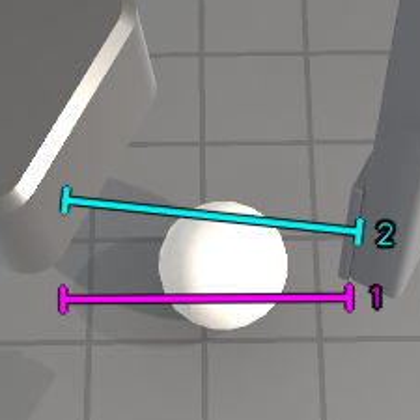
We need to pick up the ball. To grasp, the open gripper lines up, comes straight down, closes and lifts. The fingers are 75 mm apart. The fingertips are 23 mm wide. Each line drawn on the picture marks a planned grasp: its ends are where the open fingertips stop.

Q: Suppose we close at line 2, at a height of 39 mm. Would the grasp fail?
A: Yes
